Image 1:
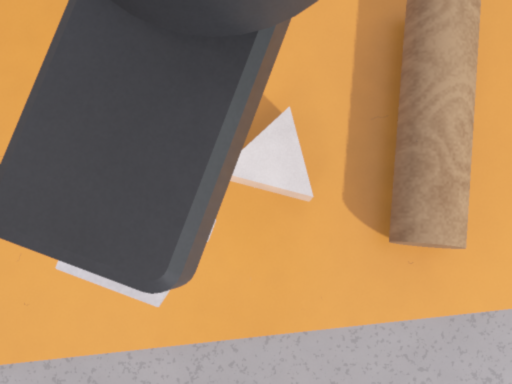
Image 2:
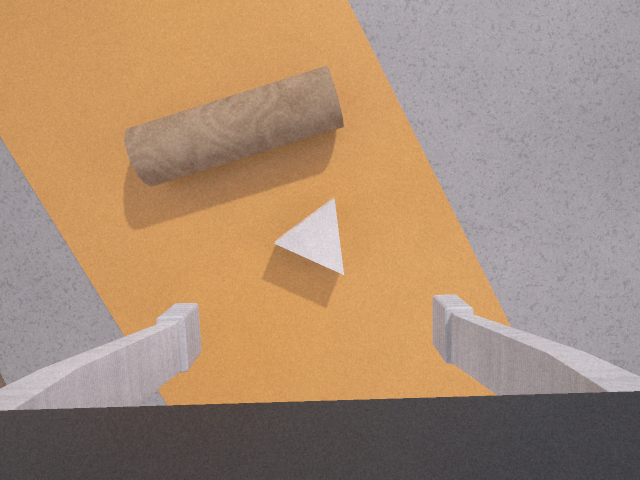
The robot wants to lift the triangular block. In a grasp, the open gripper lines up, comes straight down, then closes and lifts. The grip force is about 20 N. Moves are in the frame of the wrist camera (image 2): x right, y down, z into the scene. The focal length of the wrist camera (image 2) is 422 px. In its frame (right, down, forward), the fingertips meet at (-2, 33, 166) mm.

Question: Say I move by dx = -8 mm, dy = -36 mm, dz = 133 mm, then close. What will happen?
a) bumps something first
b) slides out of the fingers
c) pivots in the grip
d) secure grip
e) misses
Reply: d

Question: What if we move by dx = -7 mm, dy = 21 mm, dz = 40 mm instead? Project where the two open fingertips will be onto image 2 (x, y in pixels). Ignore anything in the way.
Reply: (208, 353) and (395, 348)

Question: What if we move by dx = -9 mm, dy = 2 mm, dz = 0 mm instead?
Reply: (178, 332) and (409, 324)

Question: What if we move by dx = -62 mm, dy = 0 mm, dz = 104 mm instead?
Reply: (148, 294) and (291, 289)

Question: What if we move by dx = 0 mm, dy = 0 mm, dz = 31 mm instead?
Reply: (219, 314) and (414, 307)
